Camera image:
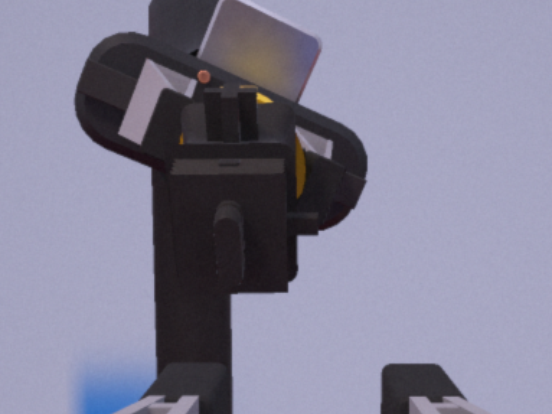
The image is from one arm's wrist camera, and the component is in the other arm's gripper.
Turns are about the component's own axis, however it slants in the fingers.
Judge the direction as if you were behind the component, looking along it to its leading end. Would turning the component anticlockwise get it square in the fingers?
Yes
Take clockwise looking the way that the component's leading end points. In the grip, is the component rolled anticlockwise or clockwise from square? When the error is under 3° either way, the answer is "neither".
Clockwise
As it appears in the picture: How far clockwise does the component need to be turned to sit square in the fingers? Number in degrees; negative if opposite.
25
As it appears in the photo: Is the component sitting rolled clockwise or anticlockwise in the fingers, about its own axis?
Anticlockwise
